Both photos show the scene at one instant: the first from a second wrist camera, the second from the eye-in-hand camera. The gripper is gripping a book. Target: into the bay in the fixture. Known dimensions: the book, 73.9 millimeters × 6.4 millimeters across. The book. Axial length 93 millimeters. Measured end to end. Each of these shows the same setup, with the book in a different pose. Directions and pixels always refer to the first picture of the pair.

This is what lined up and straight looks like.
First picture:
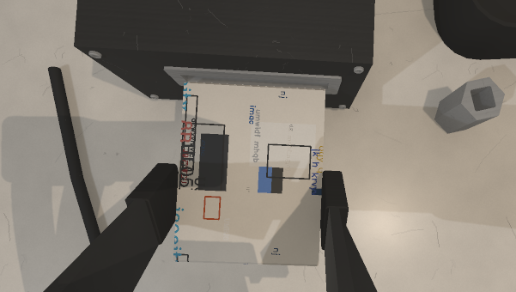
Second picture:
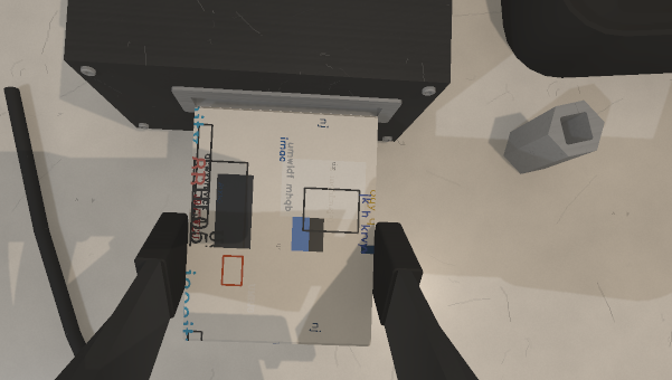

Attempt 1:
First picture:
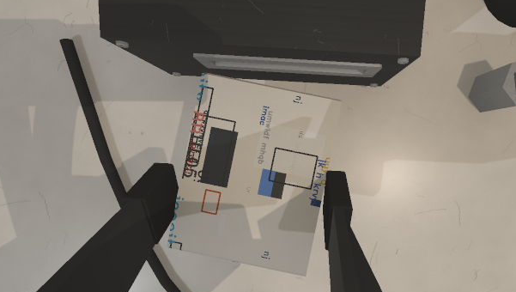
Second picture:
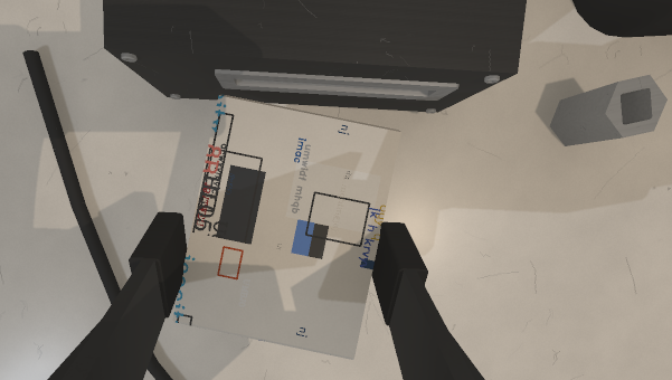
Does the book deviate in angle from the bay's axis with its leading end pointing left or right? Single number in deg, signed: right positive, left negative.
+10

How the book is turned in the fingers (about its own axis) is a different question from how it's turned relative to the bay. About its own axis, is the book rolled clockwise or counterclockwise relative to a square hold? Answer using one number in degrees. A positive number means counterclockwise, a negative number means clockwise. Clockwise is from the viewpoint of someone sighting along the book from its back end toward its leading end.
+3

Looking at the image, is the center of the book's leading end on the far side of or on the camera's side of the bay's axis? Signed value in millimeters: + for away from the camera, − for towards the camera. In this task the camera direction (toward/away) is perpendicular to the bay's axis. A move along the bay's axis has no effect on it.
+6.1

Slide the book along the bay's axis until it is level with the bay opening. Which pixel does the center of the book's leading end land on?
(273, 69)
